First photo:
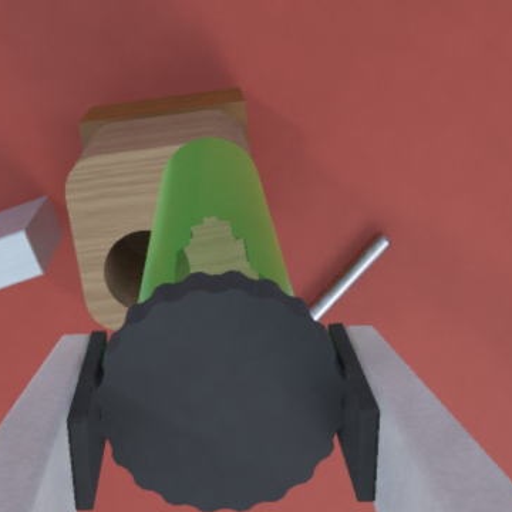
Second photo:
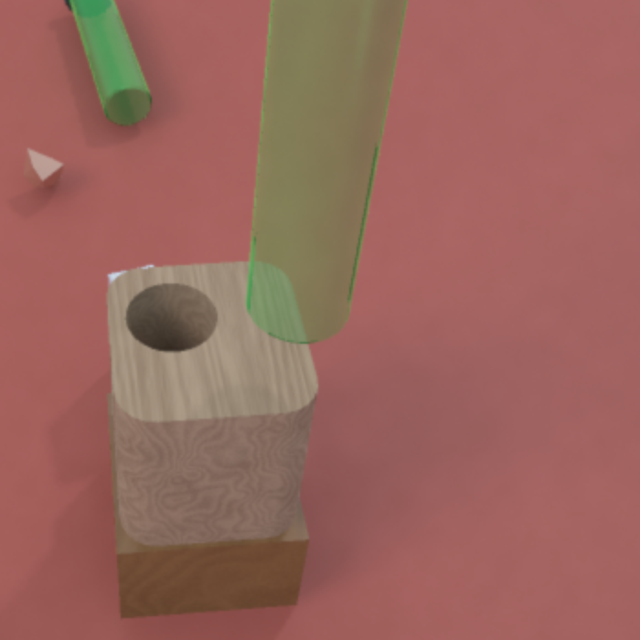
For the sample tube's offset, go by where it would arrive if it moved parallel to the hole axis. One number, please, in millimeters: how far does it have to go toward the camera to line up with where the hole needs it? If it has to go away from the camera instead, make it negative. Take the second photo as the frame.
-16.7 mm

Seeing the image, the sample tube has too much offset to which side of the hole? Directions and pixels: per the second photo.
The right

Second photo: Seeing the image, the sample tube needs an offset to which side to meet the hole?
The left

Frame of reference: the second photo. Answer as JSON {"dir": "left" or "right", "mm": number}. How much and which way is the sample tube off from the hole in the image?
{"dir": "right", "mm": 34.1}
